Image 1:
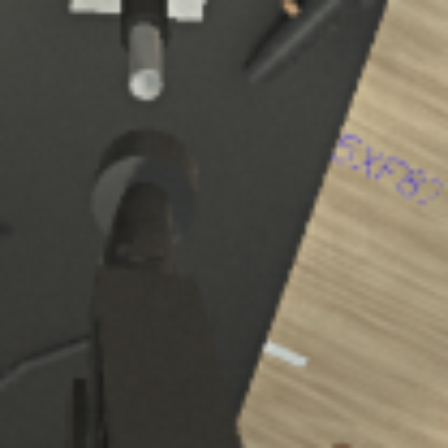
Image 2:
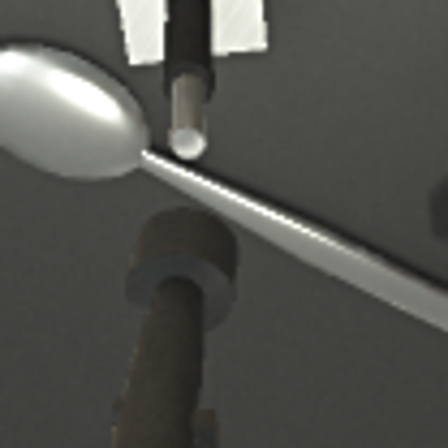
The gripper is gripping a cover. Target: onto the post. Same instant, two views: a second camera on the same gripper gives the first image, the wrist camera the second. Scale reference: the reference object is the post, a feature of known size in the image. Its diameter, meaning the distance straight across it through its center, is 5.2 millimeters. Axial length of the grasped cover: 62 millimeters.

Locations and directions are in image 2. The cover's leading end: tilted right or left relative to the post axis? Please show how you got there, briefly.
Leading end at (187, 248)
30 mm back along its center line: (159, 412)
If it were straight, that would be at (187, 398)
The difference has a component of 28.2 px left
At about 8.88 px/mm, that's 28.2 / 8.88 = 3.2 mm
Its back end leans asin(3.2 / 30) = 6° that way, so its leading end points right
Final answer: Right
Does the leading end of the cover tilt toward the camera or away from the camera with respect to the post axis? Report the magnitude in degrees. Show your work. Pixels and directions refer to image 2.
Leading end at (187, 248)
30 mm back along its center line: (159, 412)
If it were straight, that would be at (187, 398)
The difference has a component of 15.7 px away from the camera
At about 6.71 px/mm, that's 15.7 / 6.71 = 2.3 mm
Its back end leans asin(2.3 / 30) = 4° that way, so its leading end points toward the camera
Final answer: 4° toward
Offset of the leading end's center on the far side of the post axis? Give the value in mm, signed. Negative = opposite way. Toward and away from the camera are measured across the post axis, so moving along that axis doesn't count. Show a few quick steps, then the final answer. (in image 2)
Image 2: leading end at (187, 248), post at (188, 144)
Image 1: leading end at (147, 174), post at (146, 85)
Let g be the gap along the axis, d the offset away from image 2's camera, and s the offset to the right in image 2
s ≈ -0.1 mm
In image 2 it looks 13.4 mm out along the axis: 0.49 g + 0.87 d = 13.4
In image 1 it looks 12.0 mm out along the axis: 0.45 g - 0.22 d + 0.86 s = 12.0
Solving: g = 27.0 mm, d = 0.2 mm
Final answer: 0.2
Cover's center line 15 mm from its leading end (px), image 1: (142, 222)
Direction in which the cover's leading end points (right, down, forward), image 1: [-0.01, -0.39, 0.92]
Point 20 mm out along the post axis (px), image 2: (188, 218)
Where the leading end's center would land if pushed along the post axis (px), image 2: (187, 145)
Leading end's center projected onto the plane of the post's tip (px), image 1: (145, 84)
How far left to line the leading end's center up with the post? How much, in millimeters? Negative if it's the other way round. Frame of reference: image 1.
-0.1
